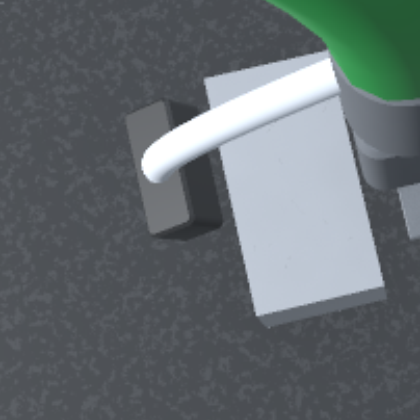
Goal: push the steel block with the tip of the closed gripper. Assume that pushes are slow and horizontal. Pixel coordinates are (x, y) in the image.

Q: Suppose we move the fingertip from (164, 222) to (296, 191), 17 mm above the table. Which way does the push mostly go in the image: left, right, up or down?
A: right

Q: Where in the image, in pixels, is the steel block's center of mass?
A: (297, 190)

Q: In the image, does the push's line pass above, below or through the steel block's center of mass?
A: Through it

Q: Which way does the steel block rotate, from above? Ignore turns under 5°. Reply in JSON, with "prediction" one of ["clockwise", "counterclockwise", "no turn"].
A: {"prediction": "no turn"}
